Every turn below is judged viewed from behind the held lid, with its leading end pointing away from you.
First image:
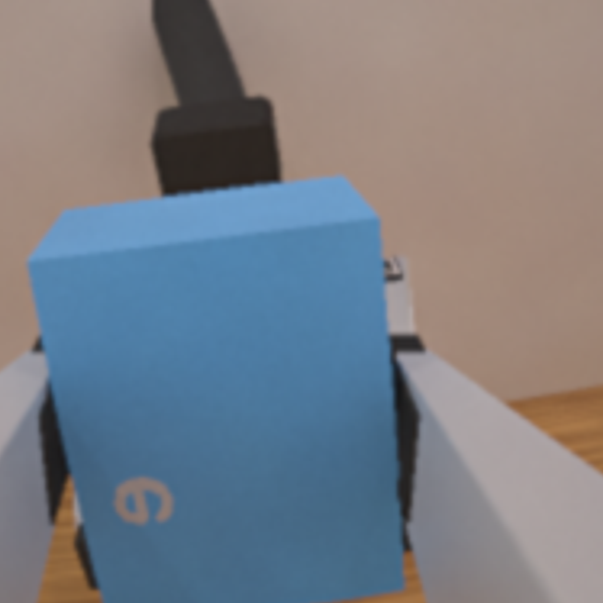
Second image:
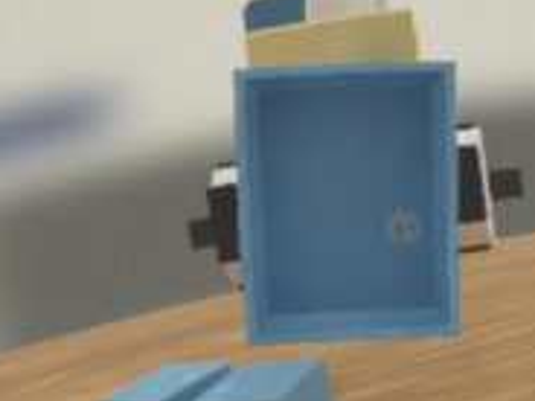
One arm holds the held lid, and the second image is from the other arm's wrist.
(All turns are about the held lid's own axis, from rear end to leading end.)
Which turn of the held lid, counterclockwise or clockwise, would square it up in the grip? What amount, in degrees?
Clockwise, 7°
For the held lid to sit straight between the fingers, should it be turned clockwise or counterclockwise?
Clockwise
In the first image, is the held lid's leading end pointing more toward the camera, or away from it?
Away
